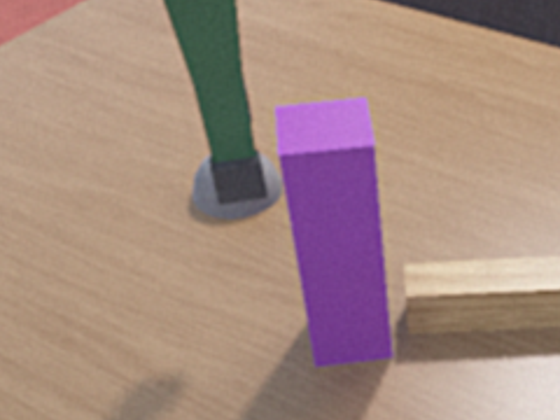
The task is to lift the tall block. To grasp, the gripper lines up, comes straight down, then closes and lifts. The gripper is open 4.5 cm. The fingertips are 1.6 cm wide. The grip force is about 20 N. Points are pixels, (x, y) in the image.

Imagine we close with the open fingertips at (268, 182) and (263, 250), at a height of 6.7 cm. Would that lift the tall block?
No.
